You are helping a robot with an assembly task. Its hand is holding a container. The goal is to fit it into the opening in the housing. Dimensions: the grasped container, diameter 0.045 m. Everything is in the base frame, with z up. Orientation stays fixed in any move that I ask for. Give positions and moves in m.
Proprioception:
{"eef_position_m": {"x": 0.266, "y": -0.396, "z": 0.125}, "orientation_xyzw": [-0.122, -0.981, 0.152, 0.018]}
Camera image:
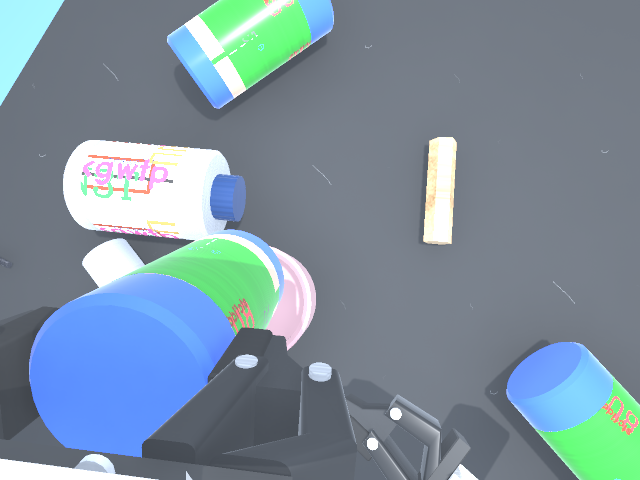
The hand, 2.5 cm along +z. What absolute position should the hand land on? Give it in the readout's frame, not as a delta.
{"x": 0.266, "y": -0.396, "z": 0.150}
